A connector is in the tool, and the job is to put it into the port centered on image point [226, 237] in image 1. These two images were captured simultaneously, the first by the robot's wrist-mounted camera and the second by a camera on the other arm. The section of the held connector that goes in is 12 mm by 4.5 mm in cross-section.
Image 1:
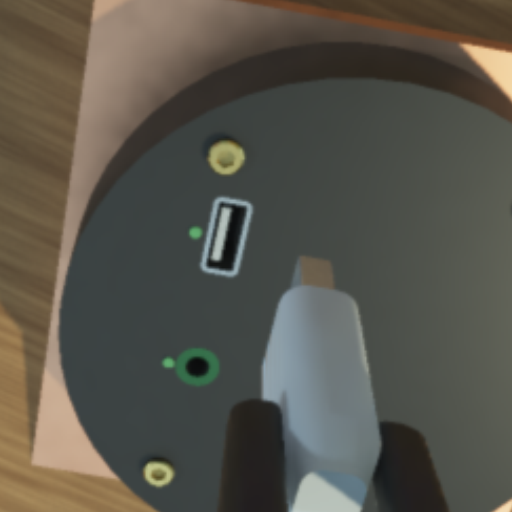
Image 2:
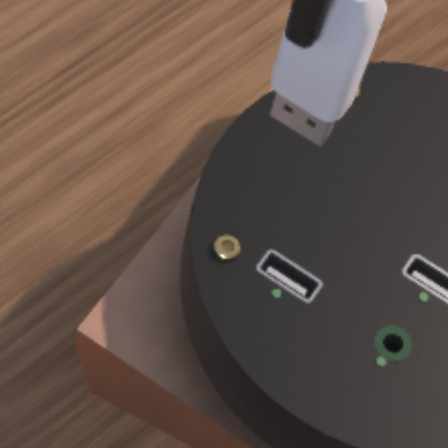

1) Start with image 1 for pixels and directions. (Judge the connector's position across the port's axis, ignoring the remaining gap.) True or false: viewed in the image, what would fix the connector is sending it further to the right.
False
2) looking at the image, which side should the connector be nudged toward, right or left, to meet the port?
left
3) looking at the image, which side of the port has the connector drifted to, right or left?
right
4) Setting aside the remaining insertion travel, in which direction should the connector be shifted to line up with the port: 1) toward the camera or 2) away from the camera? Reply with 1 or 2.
2
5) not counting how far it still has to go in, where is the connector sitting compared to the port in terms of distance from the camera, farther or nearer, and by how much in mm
nearer, 8 mm
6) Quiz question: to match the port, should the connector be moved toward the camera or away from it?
Away from it
